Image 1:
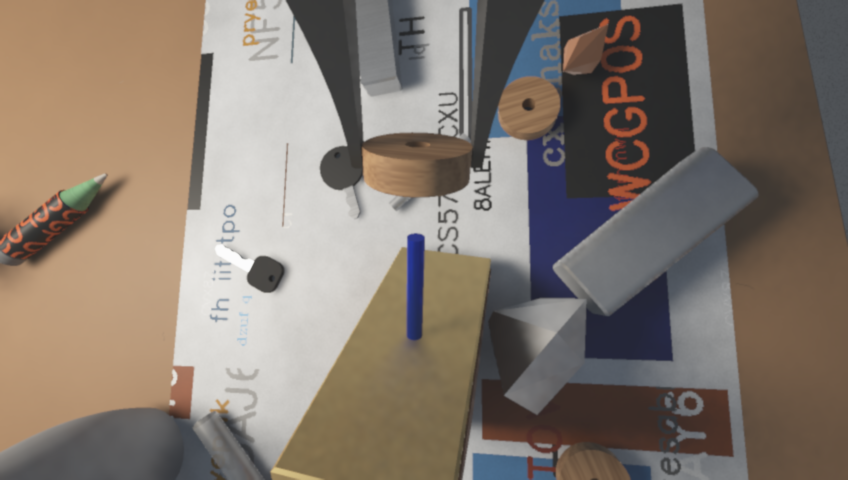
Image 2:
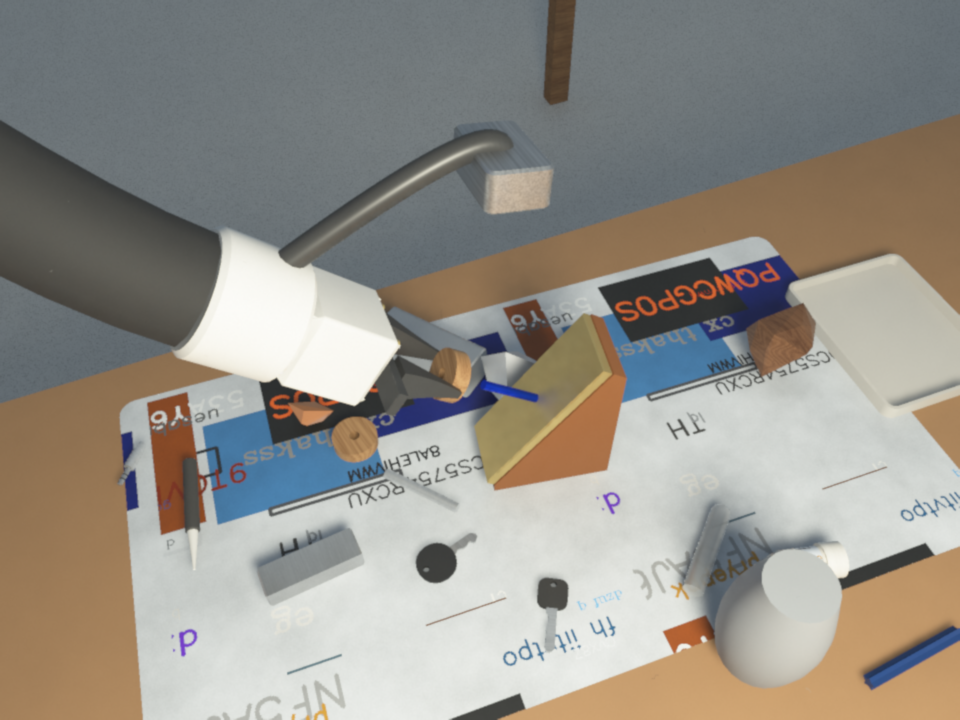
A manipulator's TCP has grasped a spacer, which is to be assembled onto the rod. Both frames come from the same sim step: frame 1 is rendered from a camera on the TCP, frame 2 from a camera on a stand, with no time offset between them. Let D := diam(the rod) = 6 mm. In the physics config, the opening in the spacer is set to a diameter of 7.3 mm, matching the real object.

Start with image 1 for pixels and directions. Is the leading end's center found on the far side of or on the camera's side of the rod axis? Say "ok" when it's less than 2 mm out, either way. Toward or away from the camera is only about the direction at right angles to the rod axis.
ok
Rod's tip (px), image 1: [416, 237]
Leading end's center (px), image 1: [417, 178]
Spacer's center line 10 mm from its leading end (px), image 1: [417, 145]
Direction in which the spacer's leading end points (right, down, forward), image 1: [-0.02, 0.89, 0.46]
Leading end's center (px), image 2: [456, 377]
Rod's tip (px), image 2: [483, 384]
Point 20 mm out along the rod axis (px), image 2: [456, 377]
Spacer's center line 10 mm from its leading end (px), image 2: [442, 373]
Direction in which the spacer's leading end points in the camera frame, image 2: [0.81, 0.22, 0.54]
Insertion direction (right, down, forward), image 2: [0.81, 0.22, 0.54]
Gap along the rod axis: 20.4 mm
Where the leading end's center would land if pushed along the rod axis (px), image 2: [483, 384]
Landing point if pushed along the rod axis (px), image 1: [416, 238]
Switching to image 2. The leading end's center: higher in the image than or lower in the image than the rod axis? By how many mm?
Higher, 0.5 mm
